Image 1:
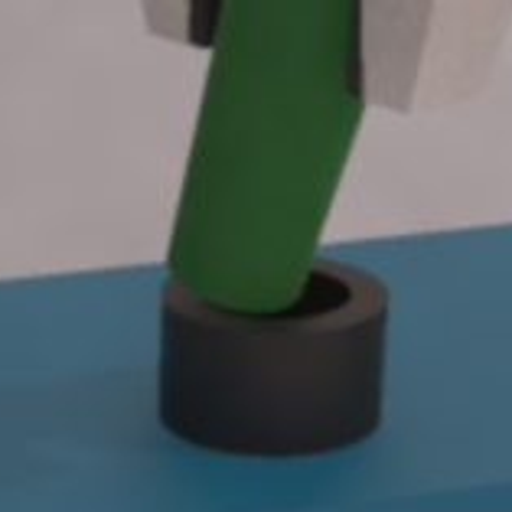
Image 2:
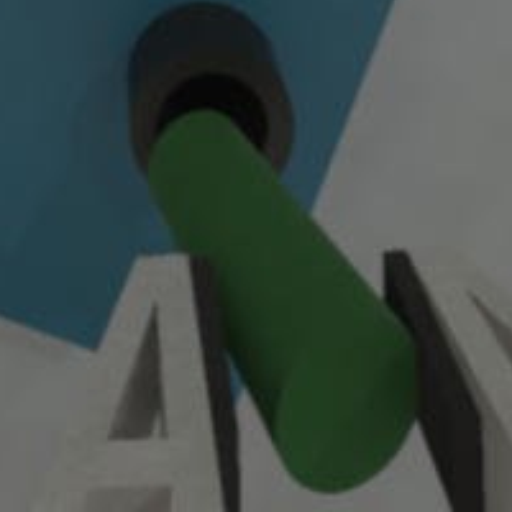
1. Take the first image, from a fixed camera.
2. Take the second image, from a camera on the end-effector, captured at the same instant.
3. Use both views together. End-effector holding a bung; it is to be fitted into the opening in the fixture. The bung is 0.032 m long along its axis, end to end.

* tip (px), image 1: x=234, y=270
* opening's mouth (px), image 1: x=274, y=292
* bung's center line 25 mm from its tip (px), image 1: x=309, y=8
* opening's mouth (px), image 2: x=212, y=129
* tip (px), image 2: x=196, y=163
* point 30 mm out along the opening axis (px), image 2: x=254, y=347
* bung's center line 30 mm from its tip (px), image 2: x=336, y=380
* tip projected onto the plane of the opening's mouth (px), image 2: x=194, y=152
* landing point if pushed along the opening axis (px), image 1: x=233, y=292
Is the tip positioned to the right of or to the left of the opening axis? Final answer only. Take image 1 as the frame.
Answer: left
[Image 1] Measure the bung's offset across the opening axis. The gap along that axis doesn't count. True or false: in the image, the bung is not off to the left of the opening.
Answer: False
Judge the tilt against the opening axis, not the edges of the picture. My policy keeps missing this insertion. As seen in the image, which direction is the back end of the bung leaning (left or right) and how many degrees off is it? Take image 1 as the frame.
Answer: Right, 12 degrees
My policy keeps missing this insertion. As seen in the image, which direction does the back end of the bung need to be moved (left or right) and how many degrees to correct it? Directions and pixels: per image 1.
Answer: Left, 12 degrees
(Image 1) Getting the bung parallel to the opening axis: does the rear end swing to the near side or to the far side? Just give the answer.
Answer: far side
